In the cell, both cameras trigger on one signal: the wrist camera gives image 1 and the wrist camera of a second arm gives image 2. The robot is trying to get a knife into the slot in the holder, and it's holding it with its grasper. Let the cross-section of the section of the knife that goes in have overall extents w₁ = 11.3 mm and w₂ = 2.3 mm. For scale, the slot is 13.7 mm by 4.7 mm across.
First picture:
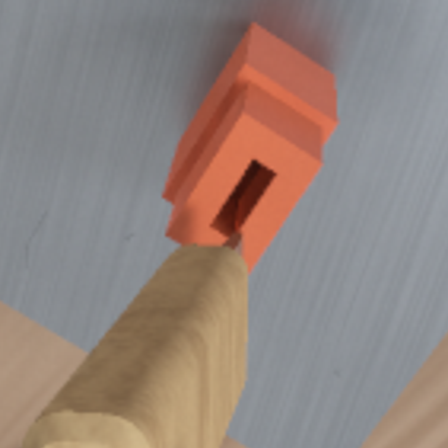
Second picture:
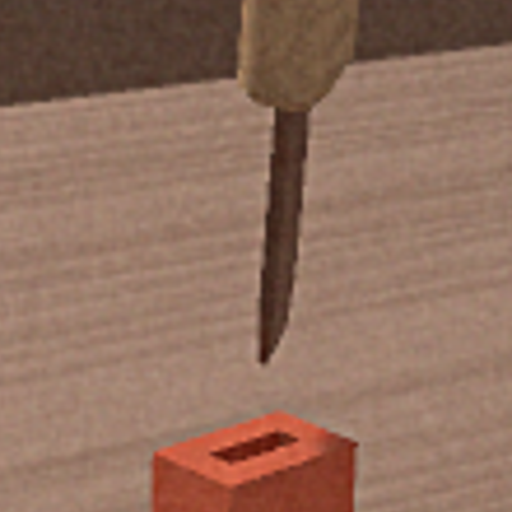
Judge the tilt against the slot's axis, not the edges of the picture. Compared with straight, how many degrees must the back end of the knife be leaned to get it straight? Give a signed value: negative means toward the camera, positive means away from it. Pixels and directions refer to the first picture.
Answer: +7°
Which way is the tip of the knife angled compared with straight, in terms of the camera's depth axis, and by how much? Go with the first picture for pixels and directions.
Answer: Away from the camera, 7°
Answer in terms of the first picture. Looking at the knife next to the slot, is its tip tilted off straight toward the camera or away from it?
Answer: Its tip is tilted off away from the camera.
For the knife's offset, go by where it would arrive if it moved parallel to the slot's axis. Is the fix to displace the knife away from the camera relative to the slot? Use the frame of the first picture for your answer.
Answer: No
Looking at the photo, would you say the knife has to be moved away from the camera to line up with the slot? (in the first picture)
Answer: No
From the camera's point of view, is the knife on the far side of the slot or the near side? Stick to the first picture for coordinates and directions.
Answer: The far side
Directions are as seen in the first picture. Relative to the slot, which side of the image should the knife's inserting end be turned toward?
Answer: Left
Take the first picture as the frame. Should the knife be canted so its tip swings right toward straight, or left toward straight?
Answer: Left
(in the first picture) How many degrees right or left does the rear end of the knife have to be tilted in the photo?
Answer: 5° right.
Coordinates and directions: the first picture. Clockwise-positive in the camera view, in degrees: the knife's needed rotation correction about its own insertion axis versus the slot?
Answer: 32°
